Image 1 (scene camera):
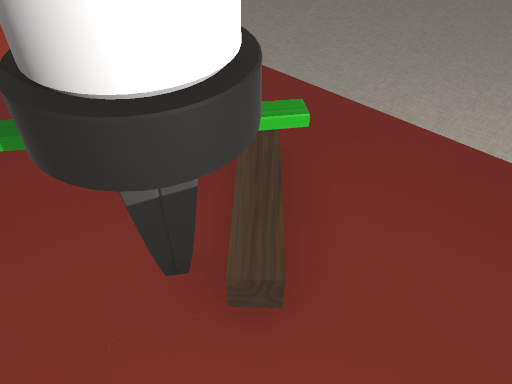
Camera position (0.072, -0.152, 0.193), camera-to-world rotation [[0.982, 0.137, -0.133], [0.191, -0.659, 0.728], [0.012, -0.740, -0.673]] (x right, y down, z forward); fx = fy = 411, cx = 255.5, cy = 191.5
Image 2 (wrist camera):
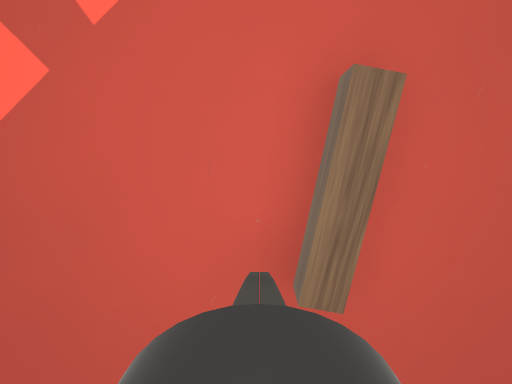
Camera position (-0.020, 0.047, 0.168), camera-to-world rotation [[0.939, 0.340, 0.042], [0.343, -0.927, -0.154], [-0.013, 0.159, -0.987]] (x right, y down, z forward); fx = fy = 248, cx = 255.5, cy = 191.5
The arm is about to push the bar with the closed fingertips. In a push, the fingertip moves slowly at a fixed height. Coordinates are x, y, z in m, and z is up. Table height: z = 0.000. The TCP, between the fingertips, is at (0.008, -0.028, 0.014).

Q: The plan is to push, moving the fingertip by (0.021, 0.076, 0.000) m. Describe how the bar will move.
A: It slides along with almost no turn.
